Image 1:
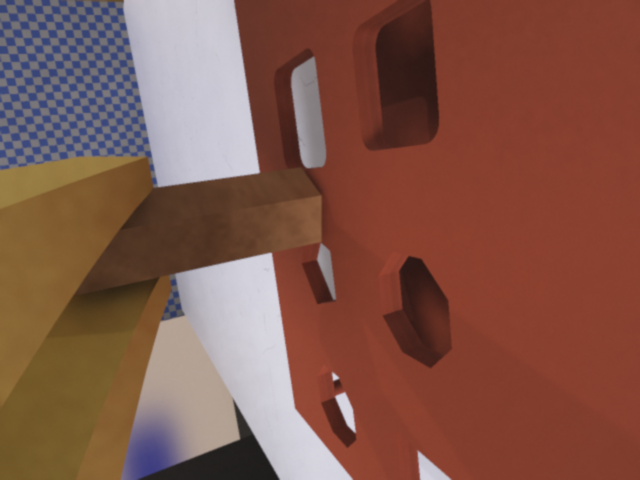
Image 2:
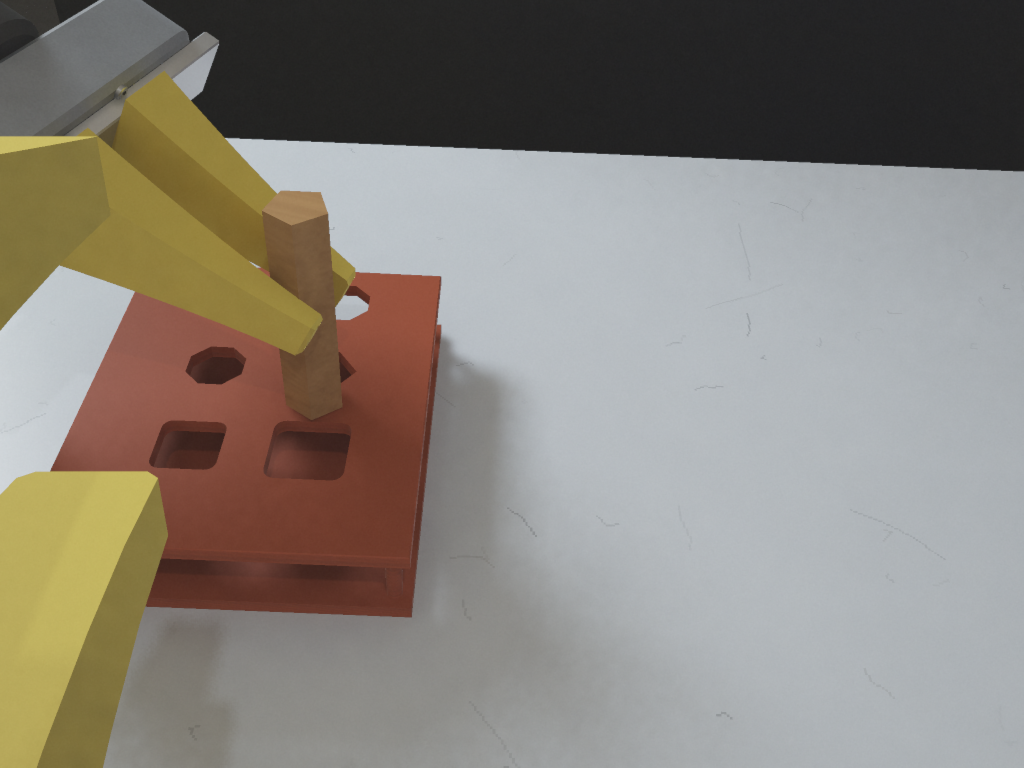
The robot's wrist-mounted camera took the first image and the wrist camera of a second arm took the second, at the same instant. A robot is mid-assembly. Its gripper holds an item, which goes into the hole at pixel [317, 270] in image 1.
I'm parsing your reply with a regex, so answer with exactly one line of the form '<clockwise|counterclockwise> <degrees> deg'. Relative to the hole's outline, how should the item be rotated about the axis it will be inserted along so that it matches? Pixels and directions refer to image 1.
counterclockwise 17 deg
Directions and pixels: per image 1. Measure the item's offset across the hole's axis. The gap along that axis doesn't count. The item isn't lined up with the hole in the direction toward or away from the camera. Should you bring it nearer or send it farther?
Farther
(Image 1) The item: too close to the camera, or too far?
Too close
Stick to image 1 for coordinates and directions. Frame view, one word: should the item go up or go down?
down
